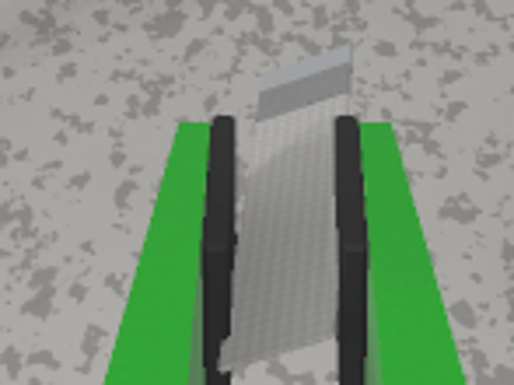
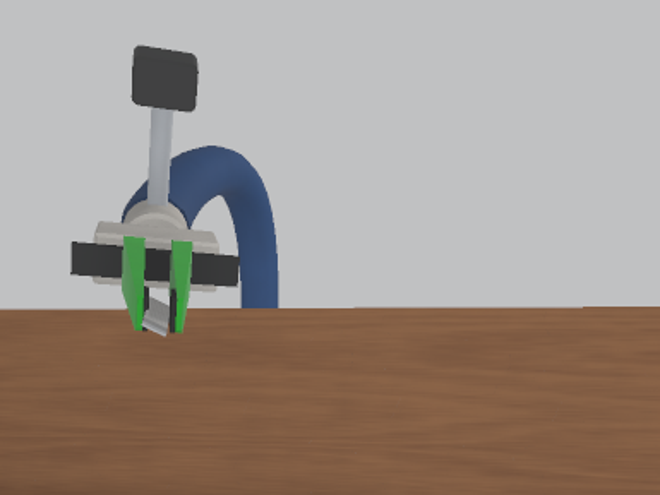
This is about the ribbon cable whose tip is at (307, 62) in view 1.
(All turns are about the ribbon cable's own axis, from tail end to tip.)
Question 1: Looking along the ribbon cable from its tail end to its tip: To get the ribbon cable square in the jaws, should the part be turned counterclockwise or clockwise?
clockwise
